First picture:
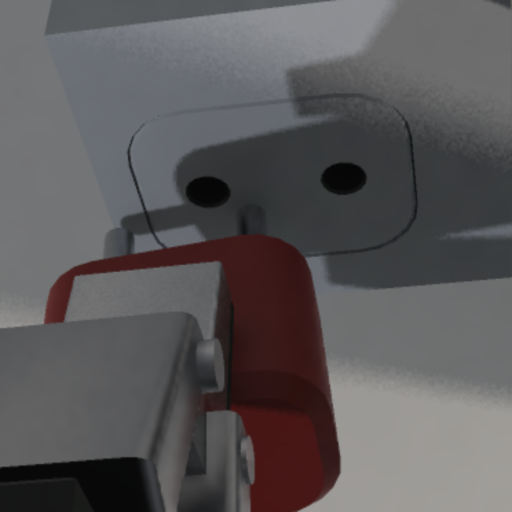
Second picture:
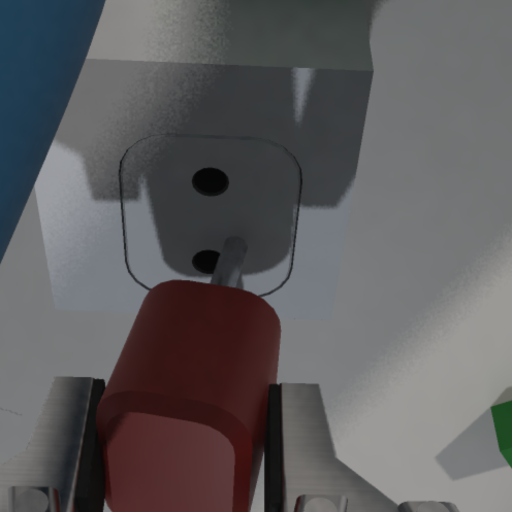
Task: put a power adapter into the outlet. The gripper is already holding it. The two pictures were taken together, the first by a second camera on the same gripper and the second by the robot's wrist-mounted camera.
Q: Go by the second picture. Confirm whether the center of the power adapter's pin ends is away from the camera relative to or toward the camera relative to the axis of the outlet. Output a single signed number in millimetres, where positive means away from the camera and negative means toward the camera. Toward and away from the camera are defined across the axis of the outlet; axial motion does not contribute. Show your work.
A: The second picture: tip at (234, 284), outlet at (209, 223)
The first picture: tip at (185, 226), outlet at (275, 185)
Let g be the gap along the axis, d the offset away from the second picture's camera, and s the offset to the right in the second picture
s ≈ 5.0 mm
In the second picture it looks 11.0 mm out along the axis: 0.67 g + 0.74 d - 0.02 s = 11.0
In the first picture it looks -12.7 mm across the axis (right is positive): -0.99 d + 0.15 s = -12.7
Solving: g = 1.6 mm, d = 13.6 mm
Answer: 13.6
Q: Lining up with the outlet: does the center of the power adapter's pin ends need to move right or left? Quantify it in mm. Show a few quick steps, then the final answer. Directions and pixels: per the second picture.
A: Tip at (234, 284), outlet at (209, 223)
Gap along the axis ≈ 1.5 mm
Pushed straight in, it lands at (234, 278)
Its miss has a component of 27.6 px right
Scale that way ≈ 5.5 px/mm
Offset = 27.6 / 5.5 = 5.0 mm
Answer: Left, 5.0 mm
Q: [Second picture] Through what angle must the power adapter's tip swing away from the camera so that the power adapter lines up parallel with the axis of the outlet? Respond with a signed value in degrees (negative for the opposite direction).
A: -6
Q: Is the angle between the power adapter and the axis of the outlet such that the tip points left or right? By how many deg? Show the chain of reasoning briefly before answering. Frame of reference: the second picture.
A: Tip at (234, 284)
30 mm back along its center line: (197, 400)
If it were straight, that would be at (230, 416)
The difference has a component of 34.0 px left
At about 6.13 px/mm, that's 34.0 / 6.13 = 5.5 mm
Its rear end leans asin(5.5 / 30) = 11° that way, so its tip points right
Answer: Right, 11°
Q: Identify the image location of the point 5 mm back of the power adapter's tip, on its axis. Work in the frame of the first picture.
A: (185, 247)
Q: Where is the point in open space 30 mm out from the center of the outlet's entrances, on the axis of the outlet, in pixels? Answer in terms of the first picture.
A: (273, 359)
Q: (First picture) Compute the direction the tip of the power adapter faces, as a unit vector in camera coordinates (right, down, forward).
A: [-0.05, -0.59, 0.80]
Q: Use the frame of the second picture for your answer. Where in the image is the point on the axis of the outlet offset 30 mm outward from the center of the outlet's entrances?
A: (201, 355)
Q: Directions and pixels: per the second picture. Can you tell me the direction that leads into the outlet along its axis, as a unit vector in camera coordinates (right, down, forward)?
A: [0.02, -0.74, 0.67]
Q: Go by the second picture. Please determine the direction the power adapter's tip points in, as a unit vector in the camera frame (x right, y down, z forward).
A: [0.20, -0.65, 0.73]
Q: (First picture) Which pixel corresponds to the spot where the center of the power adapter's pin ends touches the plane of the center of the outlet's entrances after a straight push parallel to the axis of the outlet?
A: (185, 219)
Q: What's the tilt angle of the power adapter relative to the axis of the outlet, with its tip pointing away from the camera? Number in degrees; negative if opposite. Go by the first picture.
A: 12
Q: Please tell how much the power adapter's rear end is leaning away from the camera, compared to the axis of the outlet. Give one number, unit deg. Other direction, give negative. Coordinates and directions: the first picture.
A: -12
